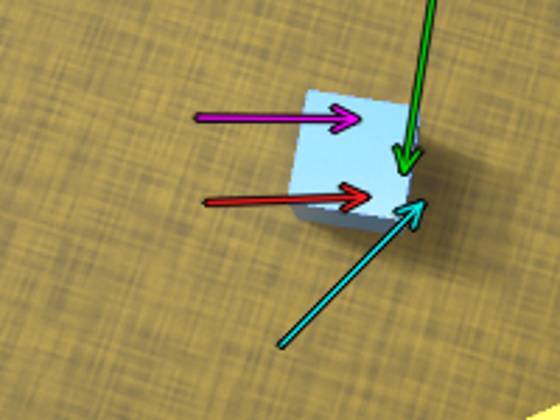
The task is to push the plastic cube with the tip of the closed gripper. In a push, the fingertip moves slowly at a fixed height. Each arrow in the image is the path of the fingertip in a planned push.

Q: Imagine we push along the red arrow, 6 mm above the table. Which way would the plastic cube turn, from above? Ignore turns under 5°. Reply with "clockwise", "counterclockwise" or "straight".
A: counterclockwise
